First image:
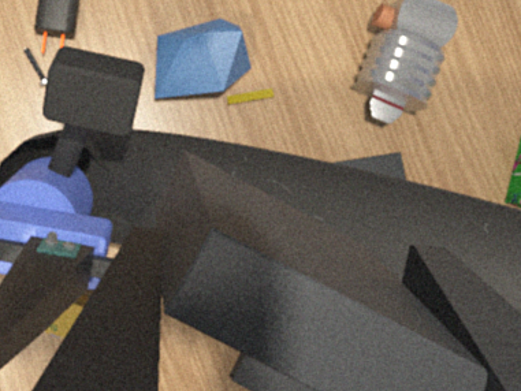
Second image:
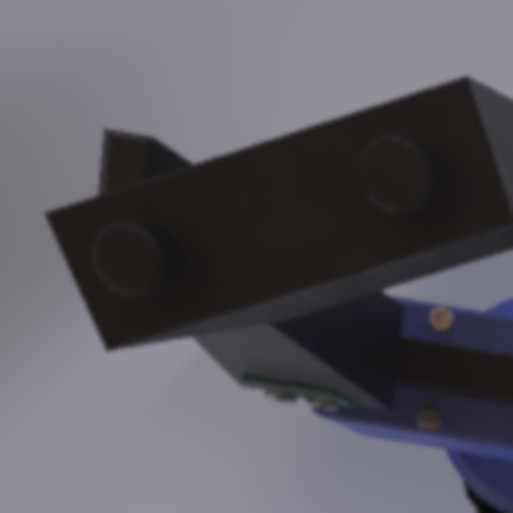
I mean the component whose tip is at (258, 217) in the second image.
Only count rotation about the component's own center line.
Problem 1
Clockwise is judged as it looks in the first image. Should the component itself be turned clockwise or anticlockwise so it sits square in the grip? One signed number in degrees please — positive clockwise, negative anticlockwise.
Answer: -25
